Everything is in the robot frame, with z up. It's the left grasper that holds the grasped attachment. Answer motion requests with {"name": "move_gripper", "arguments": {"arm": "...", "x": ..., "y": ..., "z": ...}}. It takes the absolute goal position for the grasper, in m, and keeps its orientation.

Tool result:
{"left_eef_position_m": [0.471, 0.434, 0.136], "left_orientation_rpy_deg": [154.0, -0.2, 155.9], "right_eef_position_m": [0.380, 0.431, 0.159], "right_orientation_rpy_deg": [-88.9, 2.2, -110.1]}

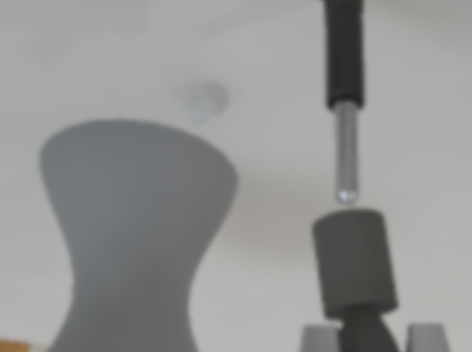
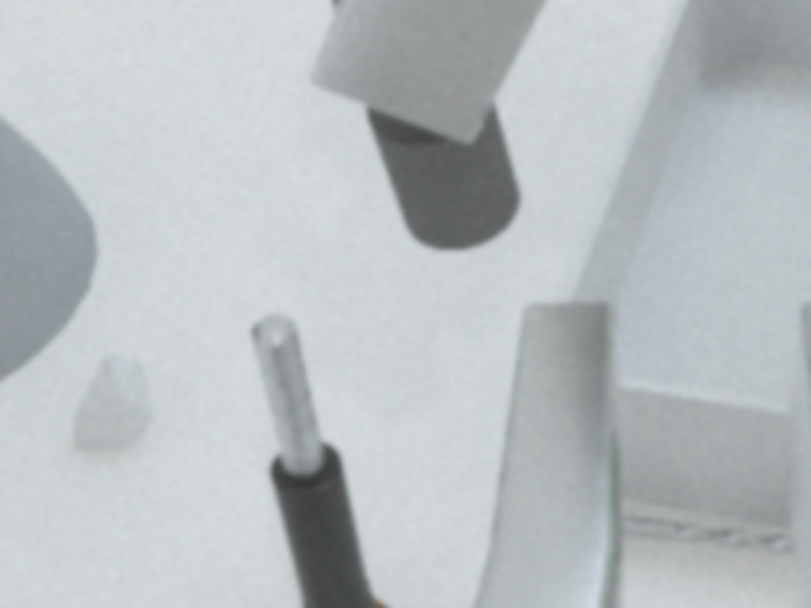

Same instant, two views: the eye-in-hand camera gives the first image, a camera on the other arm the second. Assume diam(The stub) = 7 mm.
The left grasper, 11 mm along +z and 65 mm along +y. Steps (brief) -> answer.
Now at [0.471, 0.434, 0.136]
Move by [0.000, 0.065, 0.011]
x: 0.471 + 0.000 = 0.471
y: 0.434 + 0.065 = 0.499
z: 0.136 + 0.011 = 0.147
Final answer: {"name": "move_gripper", "arguments": {"arm": "left", "x": 0.471, "y": 0.499, "z": 0.147}}

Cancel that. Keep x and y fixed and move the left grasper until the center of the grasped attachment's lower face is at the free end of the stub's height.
{"name": "move_gripper", "arguments": {"arm": "left", "x": 0.471, "y": 0.434, "z": 0.114}}
